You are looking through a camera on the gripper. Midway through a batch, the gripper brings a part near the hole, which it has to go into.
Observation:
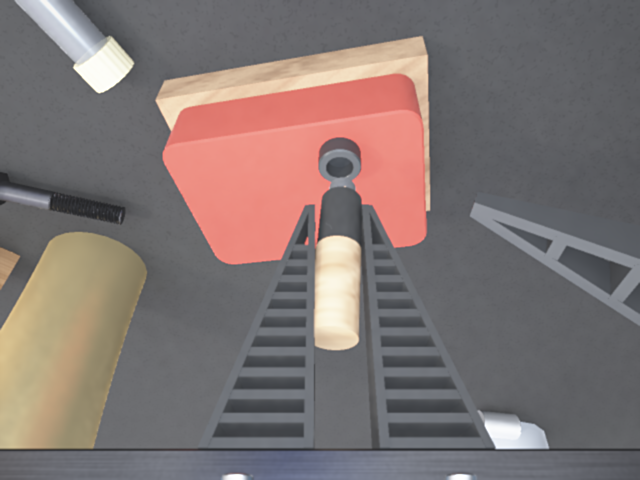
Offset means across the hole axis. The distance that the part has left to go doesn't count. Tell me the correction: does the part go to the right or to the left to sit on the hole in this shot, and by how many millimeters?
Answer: To the left, 0.7 millimeters
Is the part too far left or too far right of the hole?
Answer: right
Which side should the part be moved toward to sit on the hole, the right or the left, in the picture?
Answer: left
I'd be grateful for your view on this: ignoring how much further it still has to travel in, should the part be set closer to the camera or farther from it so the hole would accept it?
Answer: farther
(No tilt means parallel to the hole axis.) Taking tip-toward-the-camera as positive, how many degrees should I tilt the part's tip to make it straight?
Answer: -3 degrees
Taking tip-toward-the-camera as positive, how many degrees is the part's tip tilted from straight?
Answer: 3 degrees
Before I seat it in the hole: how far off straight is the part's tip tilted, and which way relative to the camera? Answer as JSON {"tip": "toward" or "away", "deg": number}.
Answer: {"tip": "toward", "deg": 3}
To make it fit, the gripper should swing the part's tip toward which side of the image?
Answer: Left
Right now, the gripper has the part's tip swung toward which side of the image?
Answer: Right
